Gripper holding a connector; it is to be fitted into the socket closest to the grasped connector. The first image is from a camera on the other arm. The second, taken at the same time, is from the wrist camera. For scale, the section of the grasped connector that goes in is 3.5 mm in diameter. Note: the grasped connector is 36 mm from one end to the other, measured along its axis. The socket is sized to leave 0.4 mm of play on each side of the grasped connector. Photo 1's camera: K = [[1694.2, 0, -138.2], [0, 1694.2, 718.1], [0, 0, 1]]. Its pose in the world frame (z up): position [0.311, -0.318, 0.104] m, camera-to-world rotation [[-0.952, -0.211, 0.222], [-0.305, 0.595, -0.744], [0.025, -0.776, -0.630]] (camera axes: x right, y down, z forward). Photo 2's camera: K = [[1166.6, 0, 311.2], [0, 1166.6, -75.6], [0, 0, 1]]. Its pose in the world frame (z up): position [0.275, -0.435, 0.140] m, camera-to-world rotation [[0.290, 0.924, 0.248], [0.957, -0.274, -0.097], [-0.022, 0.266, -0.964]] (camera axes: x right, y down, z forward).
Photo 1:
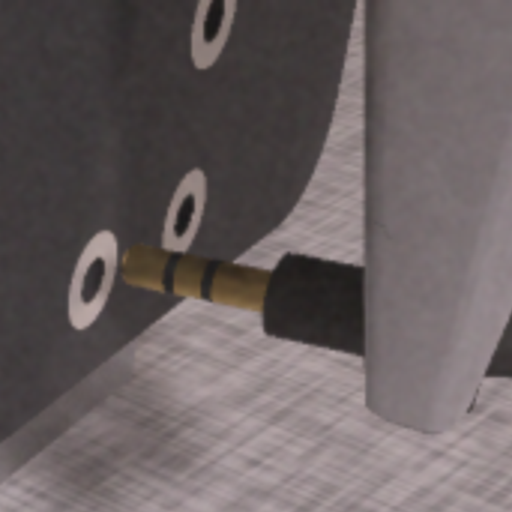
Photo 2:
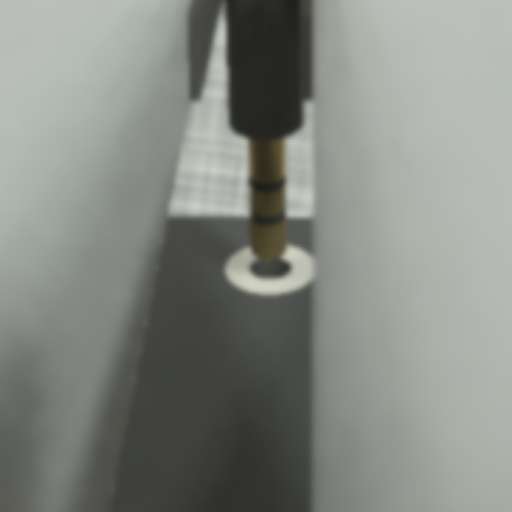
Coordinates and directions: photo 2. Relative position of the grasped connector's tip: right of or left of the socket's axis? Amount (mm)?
0 mm

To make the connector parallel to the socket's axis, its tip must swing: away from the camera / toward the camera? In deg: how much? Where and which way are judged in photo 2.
Toward, 4°

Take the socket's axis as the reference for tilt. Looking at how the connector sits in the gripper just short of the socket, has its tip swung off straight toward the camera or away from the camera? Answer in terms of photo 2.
Its tip has swung 4° away from the camera.

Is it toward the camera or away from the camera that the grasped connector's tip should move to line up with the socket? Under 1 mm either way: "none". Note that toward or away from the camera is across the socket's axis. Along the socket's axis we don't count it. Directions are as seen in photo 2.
Away

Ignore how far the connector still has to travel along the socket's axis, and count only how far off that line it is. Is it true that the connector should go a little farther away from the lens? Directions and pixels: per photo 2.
Yes
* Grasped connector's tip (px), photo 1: [127, 262]
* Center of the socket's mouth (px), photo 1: [92, 280]
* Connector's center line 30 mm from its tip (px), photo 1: [471, 334]
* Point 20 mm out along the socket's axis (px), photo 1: [303, 343]
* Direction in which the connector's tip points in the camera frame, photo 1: [-0.82, -0.31, 0.47]
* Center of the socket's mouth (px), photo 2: [270, 268]
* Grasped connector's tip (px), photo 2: [268, 253]
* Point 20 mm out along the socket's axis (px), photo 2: [268, 76]
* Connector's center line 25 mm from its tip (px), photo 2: [264, 9]
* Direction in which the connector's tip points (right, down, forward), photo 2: [0.00, 0.94, 0.34]
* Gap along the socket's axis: 3 mm
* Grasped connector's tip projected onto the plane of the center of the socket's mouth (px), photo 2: [269, 282]
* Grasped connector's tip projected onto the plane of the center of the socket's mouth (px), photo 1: [95, 253]

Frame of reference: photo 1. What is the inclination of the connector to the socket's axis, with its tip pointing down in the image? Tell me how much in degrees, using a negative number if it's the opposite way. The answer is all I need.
+4

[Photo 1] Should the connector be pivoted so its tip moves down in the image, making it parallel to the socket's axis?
No

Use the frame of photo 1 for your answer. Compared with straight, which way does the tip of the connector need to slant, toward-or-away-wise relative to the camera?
Toward the camera

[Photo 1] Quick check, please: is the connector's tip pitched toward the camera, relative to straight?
No
